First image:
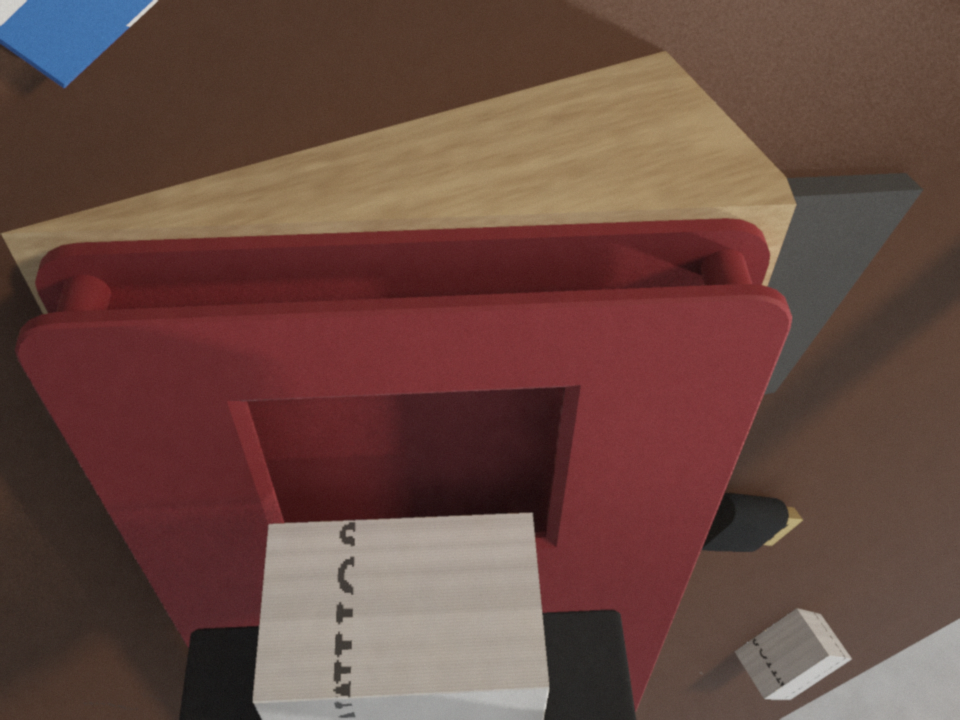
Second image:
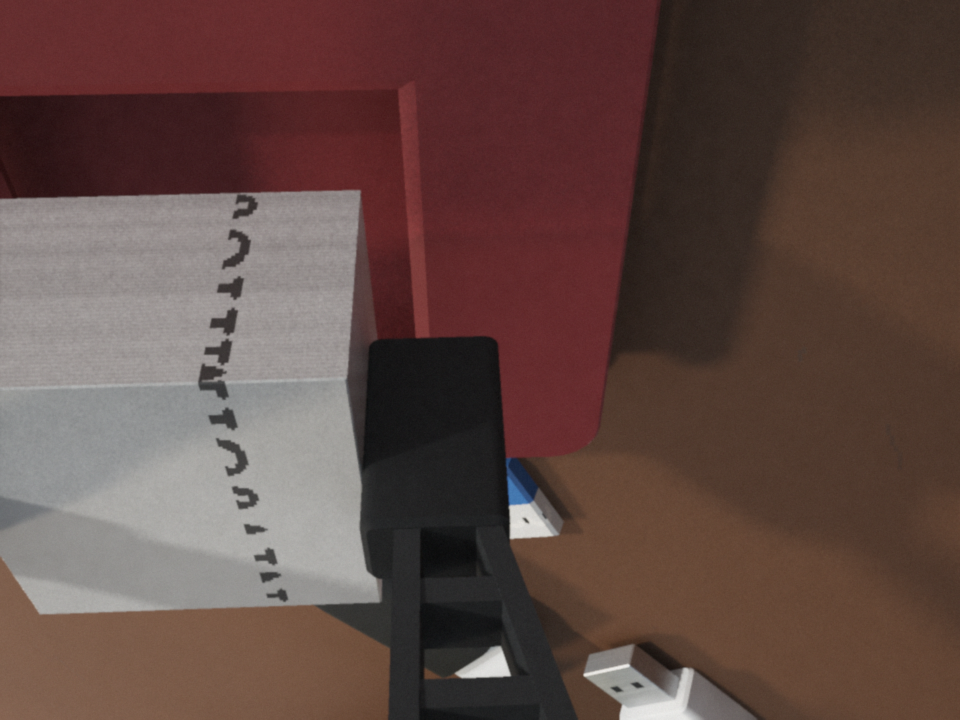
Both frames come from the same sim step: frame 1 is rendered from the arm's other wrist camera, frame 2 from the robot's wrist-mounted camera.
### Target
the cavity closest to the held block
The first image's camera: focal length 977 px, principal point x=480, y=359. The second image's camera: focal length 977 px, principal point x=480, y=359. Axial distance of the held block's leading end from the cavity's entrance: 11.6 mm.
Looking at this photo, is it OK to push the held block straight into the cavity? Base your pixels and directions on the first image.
Yes. It's lined up and straight, so slide it straight in.
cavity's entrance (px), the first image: x=413, y=484
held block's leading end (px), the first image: x=407, y=575
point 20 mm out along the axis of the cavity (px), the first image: x=416, y=631
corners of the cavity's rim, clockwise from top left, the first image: x=243, y=408, x=566, y=393, x=546, y=543, x=290, y=556
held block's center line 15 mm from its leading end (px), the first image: x=408, y=696
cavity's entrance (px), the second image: x=223, y=261
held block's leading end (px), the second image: x=210, y=325
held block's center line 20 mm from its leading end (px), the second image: x=171, y=513
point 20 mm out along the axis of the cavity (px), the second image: x=189, y=416
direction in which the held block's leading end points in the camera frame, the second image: [-0.04, -0.73, 0.68]
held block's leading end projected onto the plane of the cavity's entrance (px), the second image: x=229, y=241
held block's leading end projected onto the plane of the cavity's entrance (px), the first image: x=406, y=494
